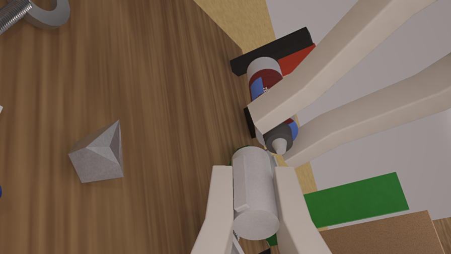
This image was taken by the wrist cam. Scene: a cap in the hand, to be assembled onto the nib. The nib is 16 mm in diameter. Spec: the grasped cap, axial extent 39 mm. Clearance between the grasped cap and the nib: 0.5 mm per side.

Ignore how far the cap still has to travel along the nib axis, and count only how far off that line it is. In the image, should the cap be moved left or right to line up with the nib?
Right
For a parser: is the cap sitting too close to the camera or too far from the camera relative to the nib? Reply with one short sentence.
It is too close to the camera.
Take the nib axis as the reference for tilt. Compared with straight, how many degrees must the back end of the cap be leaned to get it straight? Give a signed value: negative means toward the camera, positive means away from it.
+3.6°
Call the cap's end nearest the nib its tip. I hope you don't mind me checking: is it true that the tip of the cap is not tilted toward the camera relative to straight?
Yes
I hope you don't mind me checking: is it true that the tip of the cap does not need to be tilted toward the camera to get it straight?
No
